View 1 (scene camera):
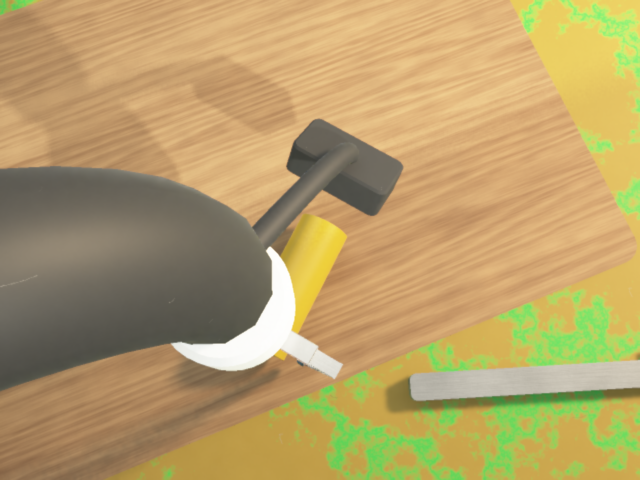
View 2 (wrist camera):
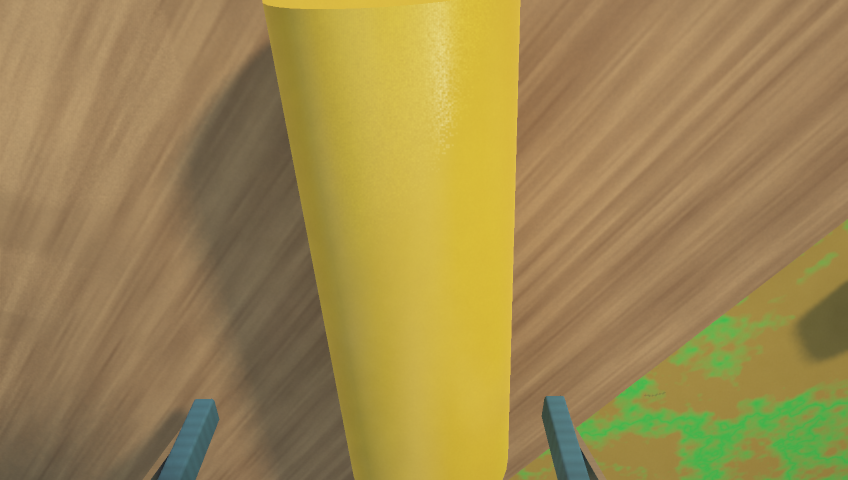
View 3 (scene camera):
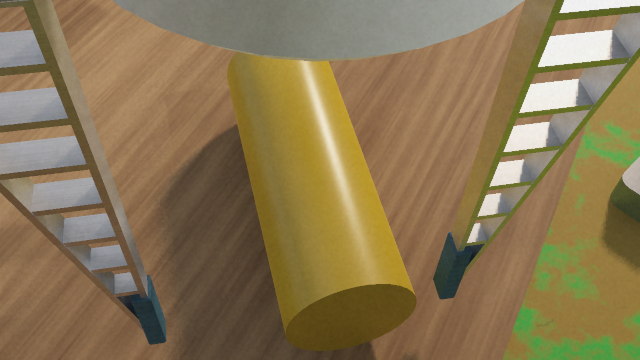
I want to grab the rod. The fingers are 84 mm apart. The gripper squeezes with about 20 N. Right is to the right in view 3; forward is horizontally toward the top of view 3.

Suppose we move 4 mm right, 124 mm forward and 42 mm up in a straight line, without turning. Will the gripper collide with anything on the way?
No
